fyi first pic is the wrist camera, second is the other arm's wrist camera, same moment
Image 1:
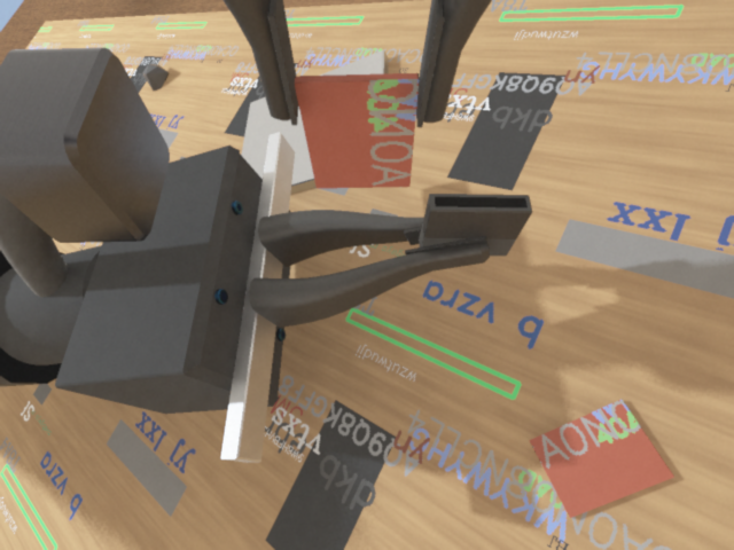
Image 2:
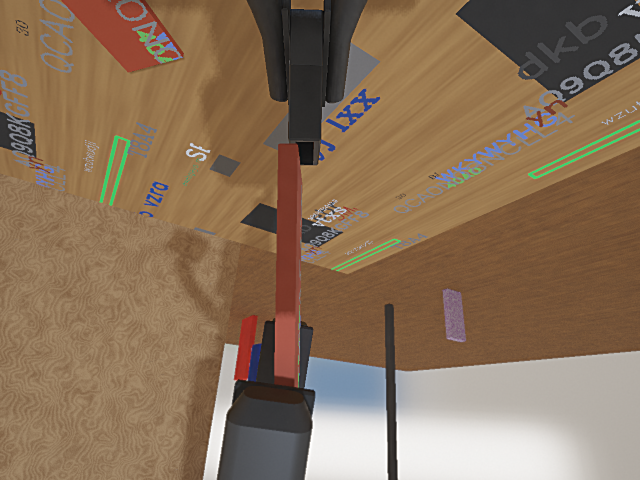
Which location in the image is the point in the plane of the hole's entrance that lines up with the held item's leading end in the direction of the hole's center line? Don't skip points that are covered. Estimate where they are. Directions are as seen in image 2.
[294, 108]
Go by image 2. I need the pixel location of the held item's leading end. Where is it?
[293, 167]
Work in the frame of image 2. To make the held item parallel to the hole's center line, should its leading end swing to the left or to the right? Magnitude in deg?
0°
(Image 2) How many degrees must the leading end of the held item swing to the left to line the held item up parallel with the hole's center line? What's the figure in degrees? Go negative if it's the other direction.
0
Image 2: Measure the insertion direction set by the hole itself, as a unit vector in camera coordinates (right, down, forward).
[0.02, -1.00, -0.03]
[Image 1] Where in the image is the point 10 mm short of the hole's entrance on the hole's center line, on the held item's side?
[490, 178]
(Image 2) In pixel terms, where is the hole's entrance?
[305, 155]
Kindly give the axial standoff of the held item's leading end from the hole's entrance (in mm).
8.0 mm
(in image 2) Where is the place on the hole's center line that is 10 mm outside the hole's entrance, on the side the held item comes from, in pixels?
[304, 200]
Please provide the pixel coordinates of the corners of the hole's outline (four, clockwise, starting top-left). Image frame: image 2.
[295, 141], [314, 142], [313, 164], [299, 164]
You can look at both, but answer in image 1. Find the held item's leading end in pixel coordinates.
[363, 185]
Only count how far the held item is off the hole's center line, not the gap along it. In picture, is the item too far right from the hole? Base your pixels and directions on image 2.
No
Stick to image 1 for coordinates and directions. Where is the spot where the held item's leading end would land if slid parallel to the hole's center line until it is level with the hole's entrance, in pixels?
[362, 203]
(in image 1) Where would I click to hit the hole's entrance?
[480, 202]
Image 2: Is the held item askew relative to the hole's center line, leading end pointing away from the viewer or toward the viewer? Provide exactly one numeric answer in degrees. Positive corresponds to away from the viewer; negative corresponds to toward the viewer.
+3
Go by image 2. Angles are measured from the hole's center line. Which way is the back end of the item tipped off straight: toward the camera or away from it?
The back end is tipped toward the camera.
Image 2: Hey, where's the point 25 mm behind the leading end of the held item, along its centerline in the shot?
[290, 349]
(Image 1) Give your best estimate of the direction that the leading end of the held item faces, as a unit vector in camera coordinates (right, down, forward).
[0.03, 0.47, 0.88]
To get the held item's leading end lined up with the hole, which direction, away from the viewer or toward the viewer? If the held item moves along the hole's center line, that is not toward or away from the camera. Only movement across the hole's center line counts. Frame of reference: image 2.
away
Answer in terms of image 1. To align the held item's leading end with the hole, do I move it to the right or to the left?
right
